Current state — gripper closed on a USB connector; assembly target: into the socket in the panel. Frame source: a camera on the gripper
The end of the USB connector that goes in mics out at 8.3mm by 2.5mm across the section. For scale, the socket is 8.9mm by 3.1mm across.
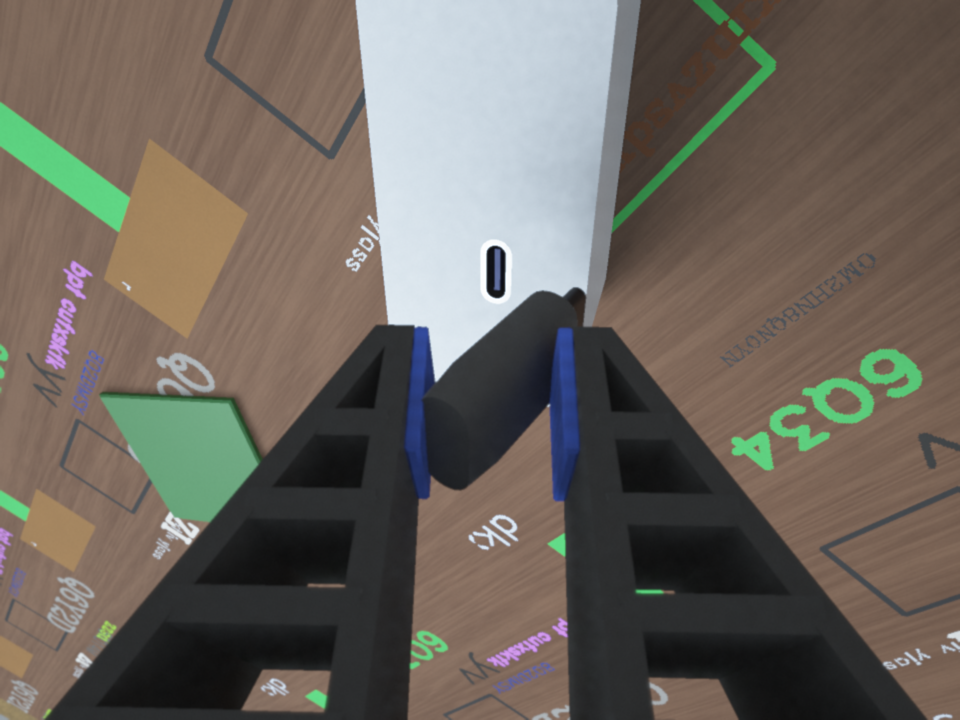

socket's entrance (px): (496, 272)
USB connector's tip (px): (576, 313)
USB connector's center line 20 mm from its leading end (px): (496, 393)
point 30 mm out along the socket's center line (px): (425, 398)
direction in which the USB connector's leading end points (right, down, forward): [0.55, -0.51, 0.66]
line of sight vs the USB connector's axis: 39 degrees
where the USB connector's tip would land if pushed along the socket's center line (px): (585, 286)

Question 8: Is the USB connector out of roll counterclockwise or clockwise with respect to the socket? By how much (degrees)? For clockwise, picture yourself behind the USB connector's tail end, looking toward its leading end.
0 degrees

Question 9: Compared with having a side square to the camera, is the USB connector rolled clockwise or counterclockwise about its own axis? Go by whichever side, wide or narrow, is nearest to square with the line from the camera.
counterclockwise

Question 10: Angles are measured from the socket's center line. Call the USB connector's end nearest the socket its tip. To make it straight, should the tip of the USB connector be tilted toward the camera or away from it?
The tip should be tilted 6° away from the camera.

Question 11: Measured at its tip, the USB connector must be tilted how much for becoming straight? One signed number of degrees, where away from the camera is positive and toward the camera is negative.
+6°

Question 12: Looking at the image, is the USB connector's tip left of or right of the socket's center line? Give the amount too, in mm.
12.6 mm right

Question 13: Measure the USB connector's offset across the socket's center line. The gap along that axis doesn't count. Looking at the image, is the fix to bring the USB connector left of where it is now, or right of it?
The fix is to bring it left.

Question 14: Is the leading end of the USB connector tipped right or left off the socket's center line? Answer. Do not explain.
right

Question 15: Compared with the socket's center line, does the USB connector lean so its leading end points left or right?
right
